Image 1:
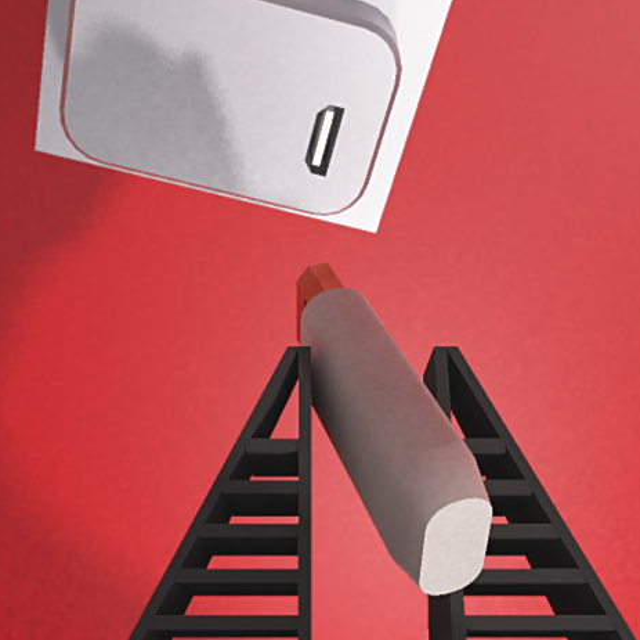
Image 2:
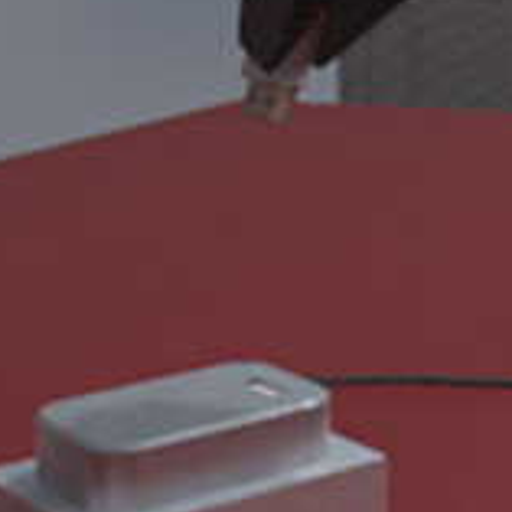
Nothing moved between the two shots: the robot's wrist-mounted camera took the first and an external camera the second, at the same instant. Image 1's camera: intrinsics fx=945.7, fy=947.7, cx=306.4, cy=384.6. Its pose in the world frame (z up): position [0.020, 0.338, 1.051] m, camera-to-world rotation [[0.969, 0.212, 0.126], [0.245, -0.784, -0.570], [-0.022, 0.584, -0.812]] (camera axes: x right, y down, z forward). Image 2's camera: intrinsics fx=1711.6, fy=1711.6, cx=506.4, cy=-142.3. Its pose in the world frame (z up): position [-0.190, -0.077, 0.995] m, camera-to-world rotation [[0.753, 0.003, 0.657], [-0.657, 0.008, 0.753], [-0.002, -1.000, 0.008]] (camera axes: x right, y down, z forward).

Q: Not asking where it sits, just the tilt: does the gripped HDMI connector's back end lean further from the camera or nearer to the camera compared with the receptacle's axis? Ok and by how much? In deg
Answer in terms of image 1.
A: 2° further
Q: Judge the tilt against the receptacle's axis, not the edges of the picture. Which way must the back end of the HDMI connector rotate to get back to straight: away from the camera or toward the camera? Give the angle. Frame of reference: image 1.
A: Toward the camera, 2°
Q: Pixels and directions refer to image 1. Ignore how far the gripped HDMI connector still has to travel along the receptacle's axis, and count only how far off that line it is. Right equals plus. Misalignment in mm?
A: -1.2 mm
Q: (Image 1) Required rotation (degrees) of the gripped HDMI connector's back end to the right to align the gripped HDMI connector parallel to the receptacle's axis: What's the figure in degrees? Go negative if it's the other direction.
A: -19
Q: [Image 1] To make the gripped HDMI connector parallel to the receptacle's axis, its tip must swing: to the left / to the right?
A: right
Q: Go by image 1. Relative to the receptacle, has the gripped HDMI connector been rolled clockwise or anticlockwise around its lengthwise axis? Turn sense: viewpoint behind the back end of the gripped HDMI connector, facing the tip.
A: anticlockwise
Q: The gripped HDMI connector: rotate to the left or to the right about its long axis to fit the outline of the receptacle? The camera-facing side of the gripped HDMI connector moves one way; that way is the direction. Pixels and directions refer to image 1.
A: right
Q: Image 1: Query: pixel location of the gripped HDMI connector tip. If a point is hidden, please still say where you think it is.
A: x=311, y=307
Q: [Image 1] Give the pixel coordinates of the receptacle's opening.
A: x=322, y=140
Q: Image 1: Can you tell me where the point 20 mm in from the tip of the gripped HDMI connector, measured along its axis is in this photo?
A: x=361, y=390
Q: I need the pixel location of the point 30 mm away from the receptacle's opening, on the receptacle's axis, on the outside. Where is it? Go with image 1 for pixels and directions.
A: x=321, y=206
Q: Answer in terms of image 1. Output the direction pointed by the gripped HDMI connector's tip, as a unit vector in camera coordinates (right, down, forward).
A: [-0.31, -0.59, 0.75]
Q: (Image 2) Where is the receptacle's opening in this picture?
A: x=266, y=387
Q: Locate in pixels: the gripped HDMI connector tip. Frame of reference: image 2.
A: x=261, y=120
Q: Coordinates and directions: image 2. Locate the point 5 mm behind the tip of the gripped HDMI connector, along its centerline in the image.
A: x=266, y=99
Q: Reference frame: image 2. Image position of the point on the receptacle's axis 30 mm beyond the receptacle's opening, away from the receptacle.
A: x=266, y=261
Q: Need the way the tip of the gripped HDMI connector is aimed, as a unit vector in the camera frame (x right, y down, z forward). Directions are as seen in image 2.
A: [-0.22, 0.94, -0.26]
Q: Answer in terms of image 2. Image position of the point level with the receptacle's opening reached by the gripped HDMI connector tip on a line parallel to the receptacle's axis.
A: x=261, y=388
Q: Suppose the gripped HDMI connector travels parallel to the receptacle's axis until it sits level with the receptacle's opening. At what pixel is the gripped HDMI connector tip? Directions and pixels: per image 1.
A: x=317, y=138
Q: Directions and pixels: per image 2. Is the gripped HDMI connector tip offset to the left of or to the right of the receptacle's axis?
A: left
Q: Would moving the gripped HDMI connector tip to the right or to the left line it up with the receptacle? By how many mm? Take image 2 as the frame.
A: 1.0 mm right
